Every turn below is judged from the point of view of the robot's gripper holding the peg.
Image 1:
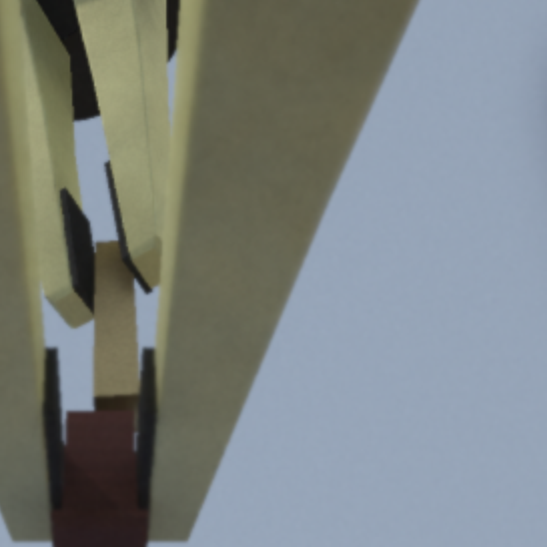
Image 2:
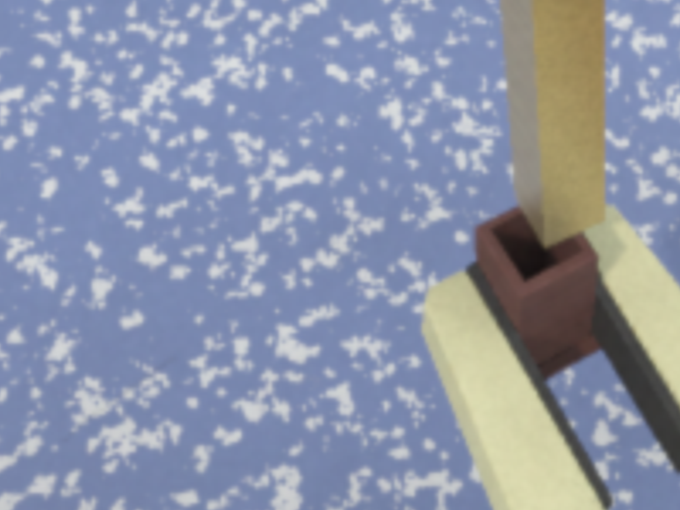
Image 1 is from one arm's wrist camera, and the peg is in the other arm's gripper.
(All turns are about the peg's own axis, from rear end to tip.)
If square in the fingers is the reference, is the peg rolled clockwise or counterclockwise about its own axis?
counterclockwise

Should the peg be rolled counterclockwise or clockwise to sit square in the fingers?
clockwise
